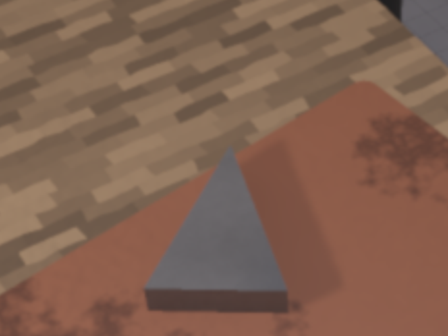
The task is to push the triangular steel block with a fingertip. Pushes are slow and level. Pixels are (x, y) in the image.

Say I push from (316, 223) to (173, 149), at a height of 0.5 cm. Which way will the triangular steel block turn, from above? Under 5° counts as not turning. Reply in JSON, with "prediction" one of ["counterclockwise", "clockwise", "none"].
{"prediction": "counterclockwise"}
